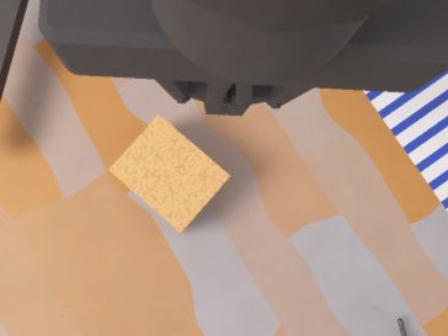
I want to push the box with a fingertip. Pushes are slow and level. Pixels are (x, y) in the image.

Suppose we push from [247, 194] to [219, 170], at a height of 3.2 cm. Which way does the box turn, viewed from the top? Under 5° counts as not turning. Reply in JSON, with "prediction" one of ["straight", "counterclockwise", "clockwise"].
{"prediction": "counterclockwise"}
